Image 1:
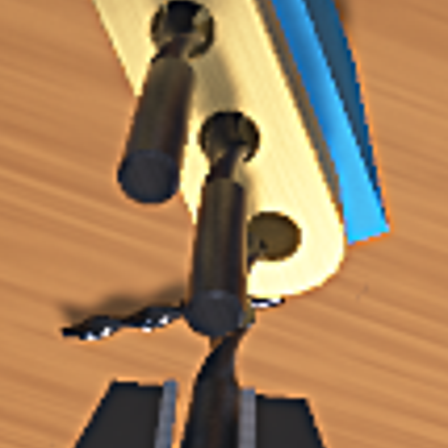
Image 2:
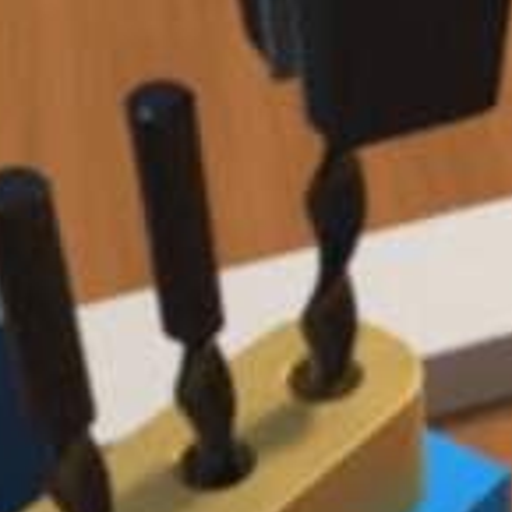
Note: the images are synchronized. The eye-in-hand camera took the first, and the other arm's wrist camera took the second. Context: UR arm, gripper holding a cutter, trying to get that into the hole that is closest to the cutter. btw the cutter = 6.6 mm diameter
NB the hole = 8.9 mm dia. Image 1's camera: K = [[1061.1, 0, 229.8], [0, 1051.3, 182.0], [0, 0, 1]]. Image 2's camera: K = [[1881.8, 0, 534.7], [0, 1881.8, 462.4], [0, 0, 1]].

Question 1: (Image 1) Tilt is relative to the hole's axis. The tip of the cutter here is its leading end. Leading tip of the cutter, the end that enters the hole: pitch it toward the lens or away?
Away
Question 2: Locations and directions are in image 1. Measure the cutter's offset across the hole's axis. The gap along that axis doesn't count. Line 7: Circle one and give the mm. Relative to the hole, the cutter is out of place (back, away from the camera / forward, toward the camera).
Forward, toward the camera, 1 mm
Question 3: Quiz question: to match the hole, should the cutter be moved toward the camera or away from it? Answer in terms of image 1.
Away from it
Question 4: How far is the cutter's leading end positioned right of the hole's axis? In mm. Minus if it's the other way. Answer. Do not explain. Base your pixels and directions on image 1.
-4
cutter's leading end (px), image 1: x=246, y=239
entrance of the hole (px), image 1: x=271, y=237
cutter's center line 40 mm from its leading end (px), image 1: x=211, y=428
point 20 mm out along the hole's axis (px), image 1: x=271, y=309
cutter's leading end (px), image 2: x=325, y=377
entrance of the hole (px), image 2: x=323, y=376
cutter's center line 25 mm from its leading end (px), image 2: x=335, y=199
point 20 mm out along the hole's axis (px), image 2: x=309, y=235
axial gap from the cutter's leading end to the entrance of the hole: 3 mm
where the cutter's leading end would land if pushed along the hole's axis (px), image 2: x=327, y=398
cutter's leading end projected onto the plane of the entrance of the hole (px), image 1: x=247, y=229
